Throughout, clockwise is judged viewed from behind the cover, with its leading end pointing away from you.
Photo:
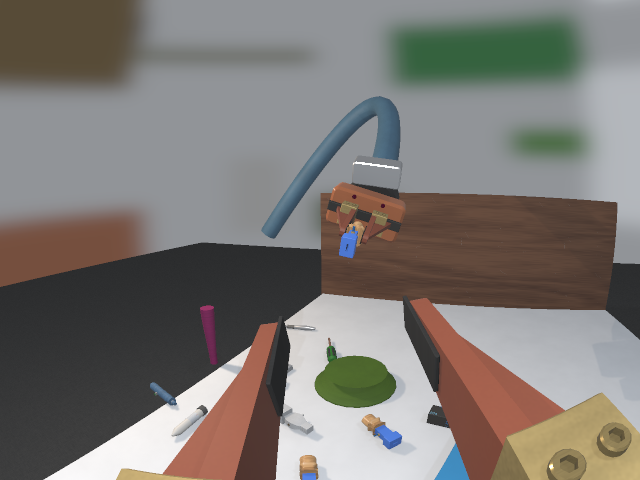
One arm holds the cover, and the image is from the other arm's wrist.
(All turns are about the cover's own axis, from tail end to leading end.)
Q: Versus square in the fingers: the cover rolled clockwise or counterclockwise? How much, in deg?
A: Clockwise, 7°
